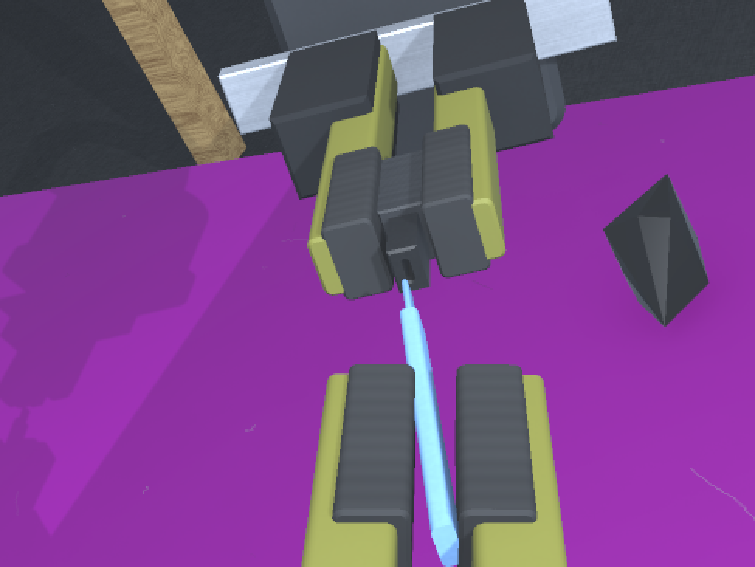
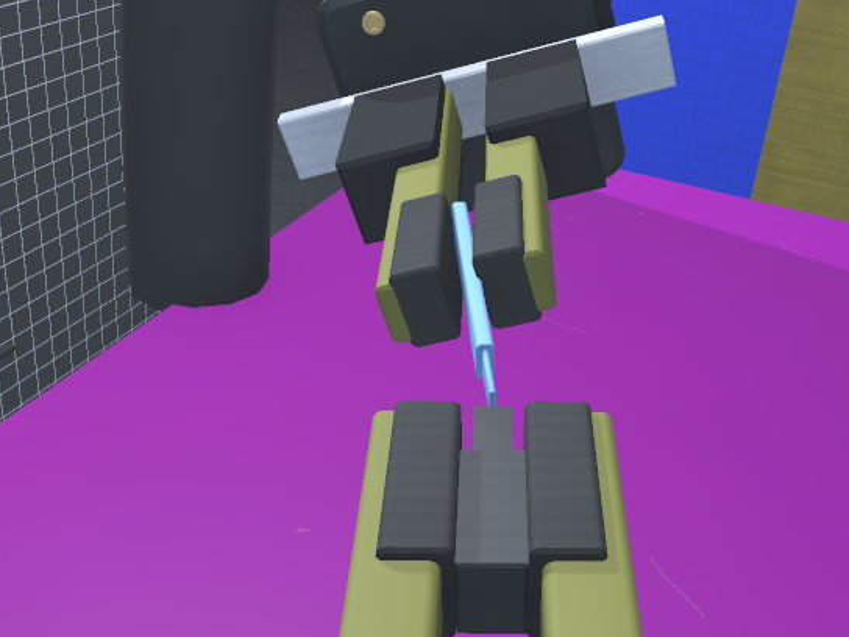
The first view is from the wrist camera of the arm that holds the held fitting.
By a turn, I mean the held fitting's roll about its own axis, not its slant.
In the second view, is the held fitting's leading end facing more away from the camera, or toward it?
toward

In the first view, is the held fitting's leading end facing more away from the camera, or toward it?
away

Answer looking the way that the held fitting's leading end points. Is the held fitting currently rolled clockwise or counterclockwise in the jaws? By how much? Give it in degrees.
counterclockwise, 16°

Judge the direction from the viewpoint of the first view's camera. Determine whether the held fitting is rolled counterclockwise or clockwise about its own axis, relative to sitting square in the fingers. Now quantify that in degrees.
counterclockwise, 16°
